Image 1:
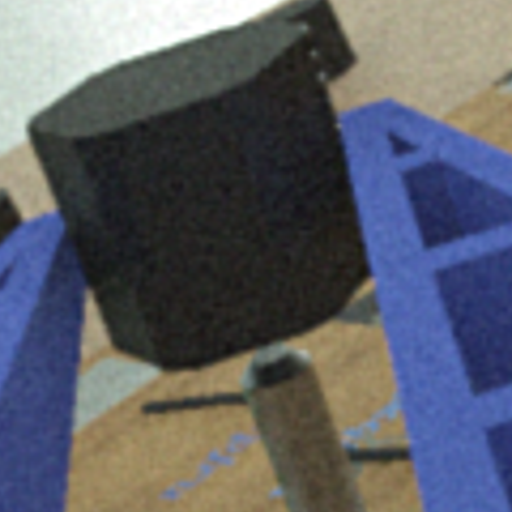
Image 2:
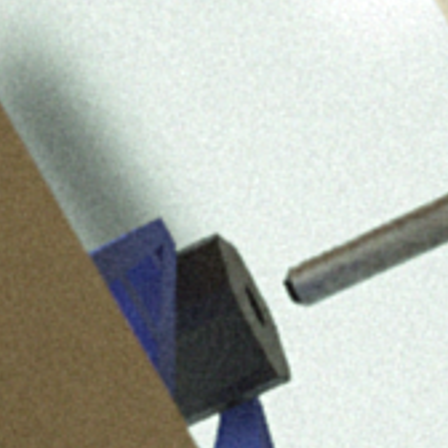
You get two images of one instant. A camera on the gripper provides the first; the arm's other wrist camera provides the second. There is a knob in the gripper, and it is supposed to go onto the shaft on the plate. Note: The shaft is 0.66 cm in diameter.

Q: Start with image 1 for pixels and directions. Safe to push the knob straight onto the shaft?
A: Yes. It's lined up and straight, so guide it straight on.
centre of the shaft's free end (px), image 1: [269, 354]
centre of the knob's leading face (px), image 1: [249, 301]
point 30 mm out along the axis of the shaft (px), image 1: [150, 36]
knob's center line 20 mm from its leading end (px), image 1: [170, 90]
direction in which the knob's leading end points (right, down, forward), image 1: [0.33, 0.90, 0.28]
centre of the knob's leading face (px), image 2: [255, 307]
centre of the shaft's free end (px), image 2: [287, 292]
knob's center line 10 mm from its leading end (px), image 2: [194, 335]
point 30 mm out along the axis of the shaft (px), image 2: [106, 376]
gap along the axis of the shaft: 5.2 mm
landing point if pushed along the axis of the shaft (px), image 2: [287, 292]
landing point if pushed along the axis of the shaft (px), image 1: [269, 354]
